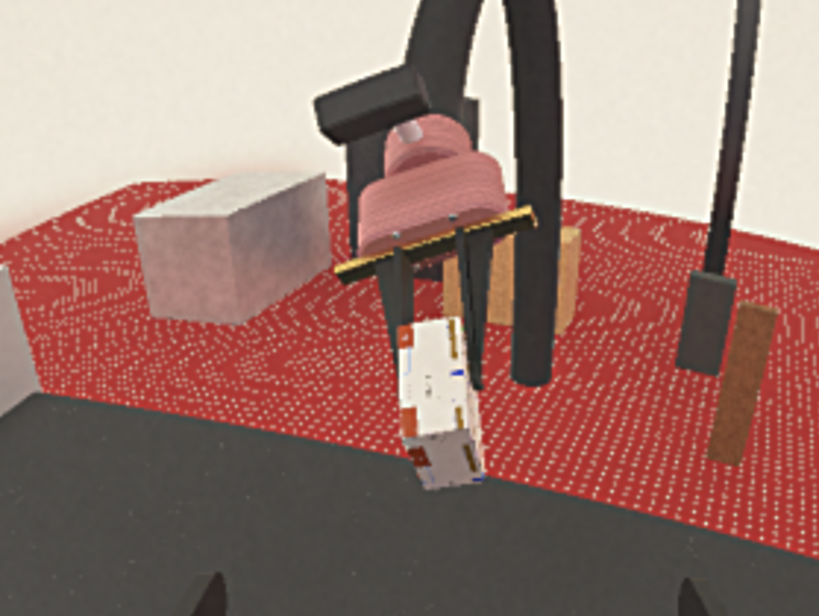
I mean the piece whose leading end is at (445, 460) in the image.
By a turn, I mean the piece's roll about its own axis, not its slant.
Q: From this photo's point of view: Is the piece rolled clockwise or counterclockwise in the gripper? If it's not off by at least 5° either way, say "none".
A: clockwise
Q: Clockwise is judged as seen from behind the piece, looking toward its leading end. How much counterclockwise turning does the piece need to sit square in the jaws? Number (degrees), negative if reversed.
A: -9
